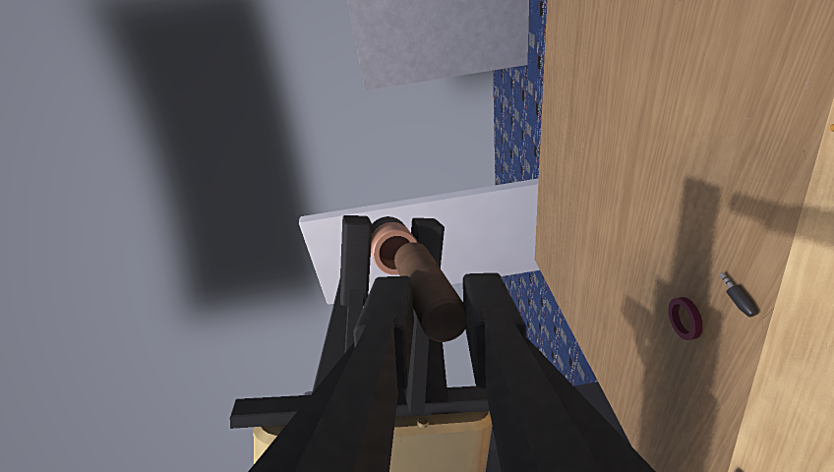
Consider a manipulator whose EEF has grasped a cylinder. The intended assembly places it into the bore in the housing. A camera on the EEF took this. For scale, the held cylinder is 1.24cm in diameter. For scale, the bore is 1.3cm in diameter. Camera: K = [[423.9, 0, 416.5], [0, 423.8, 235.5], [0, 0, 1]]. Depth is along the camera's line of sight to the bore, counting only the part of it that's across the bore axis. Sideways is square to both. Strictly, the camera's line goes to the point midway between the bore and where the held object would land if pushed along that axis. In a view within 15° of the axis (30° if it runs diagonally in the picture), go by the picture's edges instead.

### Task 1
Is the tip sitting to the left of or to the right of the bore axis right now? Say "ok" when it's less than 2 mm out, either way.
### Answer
right
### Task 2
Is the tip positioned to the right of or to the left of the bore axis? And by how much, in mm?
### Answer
right, 3.6 mm
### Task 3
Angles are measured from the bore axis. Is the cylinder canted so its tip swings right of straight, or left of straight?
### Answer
Right
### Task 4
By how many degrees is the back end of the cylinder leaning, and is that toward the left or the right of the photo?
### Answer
1.8°, toward the left.
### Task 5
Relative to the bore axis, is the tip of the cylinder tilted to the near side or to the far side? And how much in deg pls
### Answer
near side, 3.0°
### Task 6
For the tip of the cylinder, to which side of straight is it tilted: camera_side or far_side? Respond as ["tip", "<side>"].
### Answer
["tip", "camera_side"]
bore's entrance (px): x=396, y=252
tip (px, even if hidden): x=411, y=258
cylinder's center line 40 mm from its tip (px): x=441, y=313
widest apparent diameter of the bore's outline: 35 px
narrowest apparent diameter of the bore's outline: 33 px
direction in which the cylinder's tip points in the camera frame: [-0.21, -0.31, 0.93]
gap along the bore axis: 9.8 mm
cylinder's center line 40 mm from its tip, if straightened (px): x=442, y=304
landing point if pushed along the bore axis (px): x=406, y=250
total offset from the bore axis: 3.8 mm
